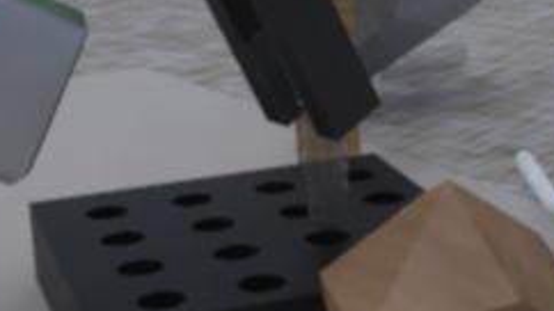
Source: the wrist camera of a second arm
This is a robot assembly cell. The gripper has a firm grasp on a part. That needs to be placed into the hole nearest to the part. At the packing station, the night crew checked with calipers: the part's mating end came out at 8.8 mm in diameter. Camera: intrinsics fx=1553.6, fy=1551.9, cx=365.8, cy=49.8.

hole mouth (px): (327, 237)
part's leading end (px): (329, 227)
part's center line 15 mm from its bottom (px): (325, 161)
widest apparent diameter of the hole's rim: 46 px
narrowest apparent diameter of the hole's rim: 15 px
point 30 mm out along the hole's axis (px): (319, 104)
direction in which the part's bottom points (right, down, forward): [0.05, 0.98, 0.21]
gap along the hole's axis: 0.21 cm
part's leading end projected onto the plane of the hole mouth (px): (330, 237)
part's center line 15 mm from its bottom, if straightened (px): (326, 161)

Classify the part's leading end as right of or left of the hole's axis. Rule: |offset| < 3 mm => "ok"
ok

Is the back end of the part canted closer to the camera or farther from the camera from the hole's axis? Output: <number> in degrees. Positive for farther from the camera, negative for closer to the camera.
0
